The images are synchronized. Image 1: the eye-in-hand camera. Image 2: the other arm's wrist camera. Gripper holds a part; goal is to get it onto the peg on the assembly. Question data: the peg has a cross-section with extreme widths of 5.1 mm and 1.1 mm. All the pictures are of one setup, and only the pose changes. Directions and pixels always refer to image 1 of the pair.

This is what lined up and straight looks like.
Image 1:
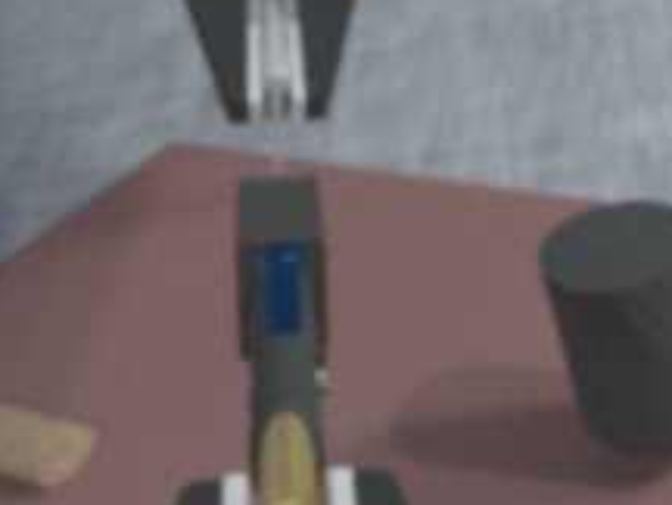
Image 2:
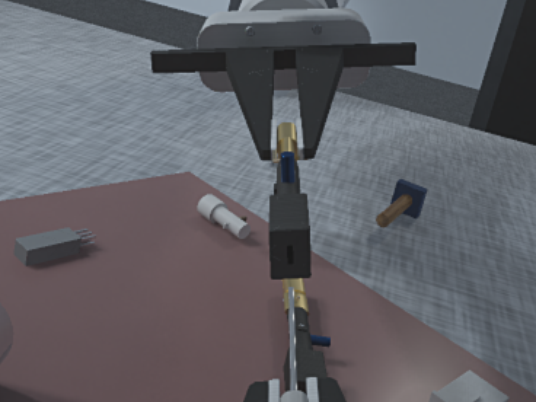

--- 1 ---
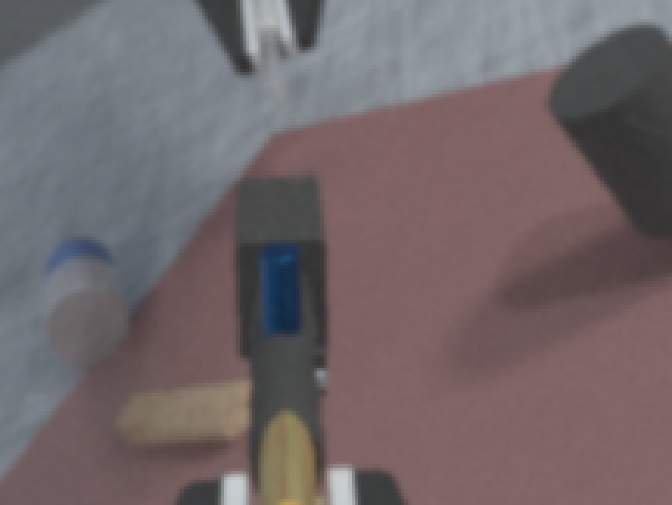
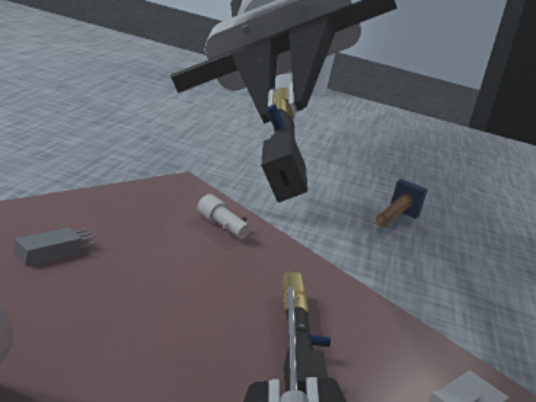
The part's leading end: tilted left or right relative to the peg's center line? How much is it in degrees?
0.0°
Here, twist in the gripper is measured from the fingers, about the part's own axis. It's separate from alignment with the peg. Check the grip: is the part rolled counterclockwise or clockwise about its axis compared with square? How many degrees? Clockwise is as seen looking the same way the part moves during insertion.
0.0°
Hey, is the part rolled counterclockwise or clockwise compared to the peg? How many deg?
19.9° clockwise
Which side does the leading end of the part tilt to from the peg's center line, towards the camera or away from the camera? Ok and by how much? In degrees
1.0° towards
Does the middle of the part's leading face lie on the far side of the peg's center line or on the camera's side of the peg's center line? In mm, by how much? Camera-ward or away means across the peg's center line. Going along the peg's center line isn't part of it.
2.0 mm to the camera's side
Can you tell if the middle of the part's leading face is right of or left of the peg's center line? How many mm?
0.4 mm right
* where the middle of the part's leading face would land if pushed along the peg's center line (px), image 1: [275, 87]

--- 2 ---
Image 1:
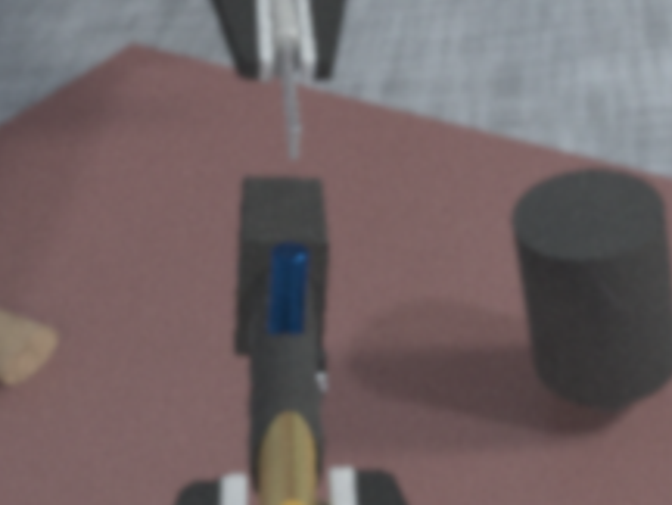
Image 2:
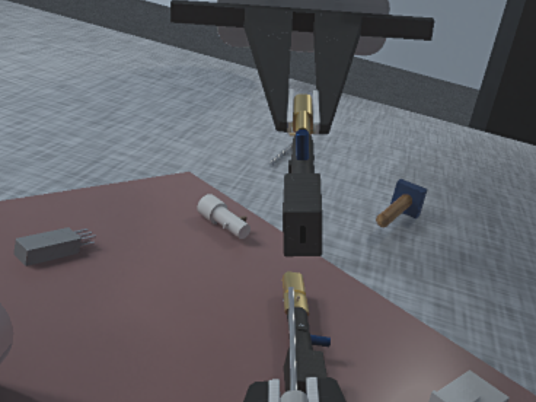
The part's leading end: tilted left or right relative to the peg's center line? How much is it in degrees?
1.2° right
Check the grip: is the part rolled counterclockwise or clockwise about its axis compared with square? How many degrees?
4.9° clockwise
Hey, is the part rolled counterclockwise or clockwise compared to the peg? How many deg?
0.5° counterclockwise
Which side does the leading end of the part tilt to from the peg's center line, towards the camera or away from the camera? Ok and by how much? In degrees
5.6° away
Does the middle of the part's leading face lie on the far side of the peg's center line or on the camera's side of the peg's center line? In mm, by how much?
1.3 mm to the camera's side
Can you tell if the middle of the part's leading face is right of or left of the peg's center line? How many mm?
3.2 mm left
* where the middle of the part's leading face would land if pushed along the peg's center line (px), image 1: [272, 139]

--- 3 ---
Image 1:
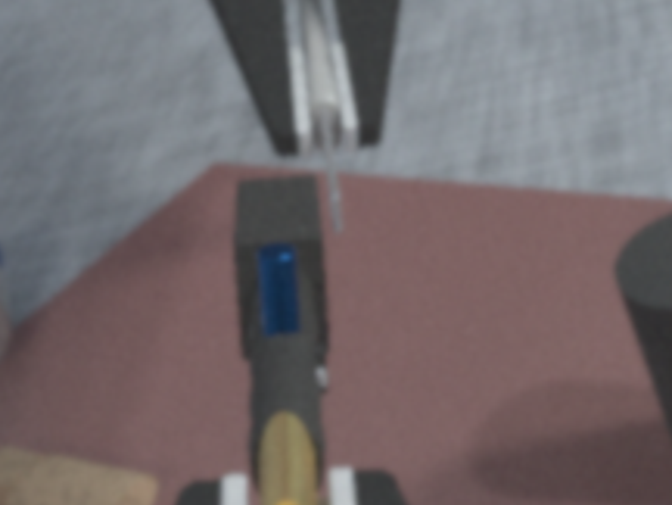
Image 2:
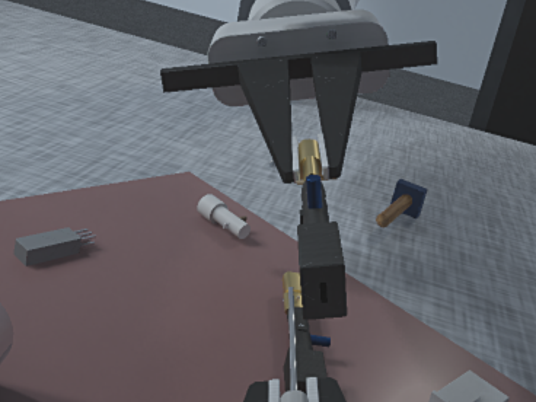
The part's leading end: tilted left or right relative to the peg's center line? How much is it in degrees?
0.0°
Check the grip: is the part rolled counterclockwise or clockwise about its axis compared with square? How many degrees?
2.0° counterclockwise
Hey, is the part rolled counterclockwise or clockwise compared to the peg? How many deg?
2.2° clockwise
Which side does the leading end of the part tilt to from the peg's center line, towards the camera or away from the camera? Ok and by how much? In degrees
0.0°
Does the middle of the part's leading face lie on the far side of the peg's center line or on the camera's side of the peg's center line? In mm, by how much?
0.5 mm to the far side
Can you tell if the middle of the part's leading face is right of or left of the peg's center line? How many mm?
7.3 mm left
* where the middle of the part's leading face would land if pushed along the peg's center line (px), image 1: [280, 225]

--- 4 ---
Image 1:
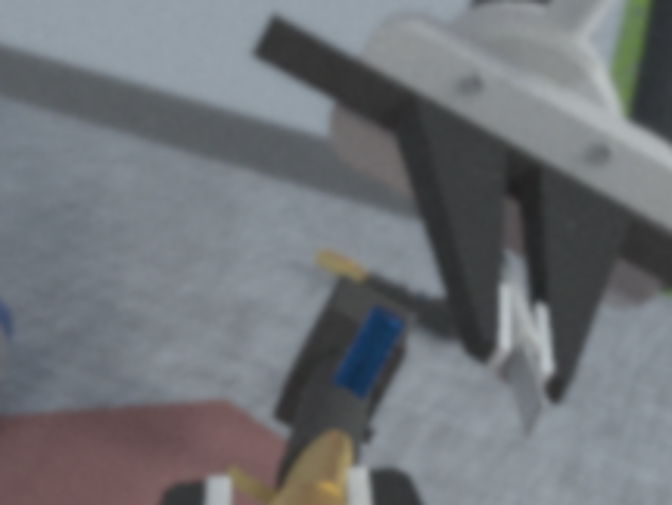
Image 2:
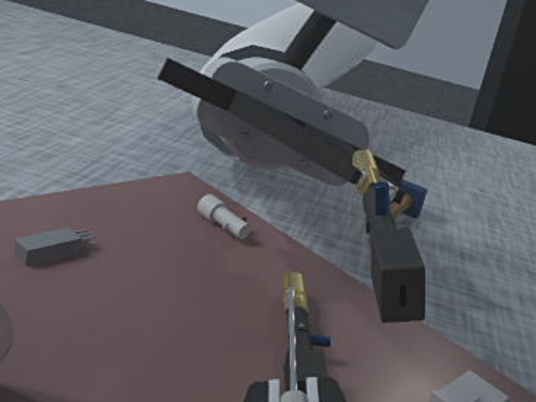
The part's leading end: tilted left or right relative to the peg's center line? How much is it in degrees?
1.2° right
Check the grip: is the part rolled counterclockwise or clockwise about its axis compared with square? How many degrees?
31.3° clockwise
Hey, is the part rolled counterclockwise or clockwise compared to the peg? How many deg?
0.8° clockwise
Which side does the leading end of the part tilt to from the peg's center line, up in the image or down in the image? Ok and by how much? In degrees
1.7° up
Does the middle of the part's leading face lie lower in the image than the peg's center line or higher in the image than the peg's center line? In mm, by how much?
10.1 mm higher
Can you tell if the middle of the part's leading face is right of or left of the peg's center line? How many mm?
23.8 mm left
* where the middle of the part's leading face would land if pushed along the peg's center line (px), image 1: [350, 338]

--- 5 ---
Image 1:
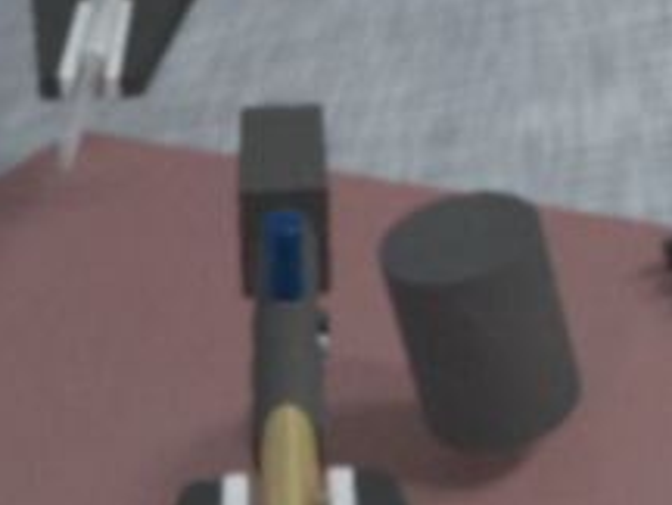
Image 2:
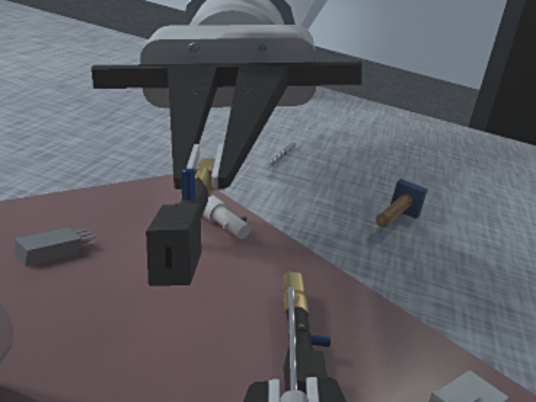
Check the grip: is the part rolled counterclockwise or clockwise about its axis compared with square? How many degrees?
0.1° counterclockwise
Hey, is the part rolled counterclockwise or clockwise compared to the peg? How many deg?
1.1° counterclockwise
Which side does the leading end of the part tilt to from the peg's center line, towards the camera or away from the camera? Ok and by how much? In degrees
10.1° towards
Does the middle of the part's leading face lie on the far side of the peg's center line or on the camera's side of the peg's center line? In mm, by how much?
8.9 mm to the camera's side
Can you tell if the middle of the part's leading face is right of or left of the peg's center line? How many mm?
27.8 mm right
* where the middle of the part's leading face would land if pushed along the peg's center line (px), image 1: [281, 119]
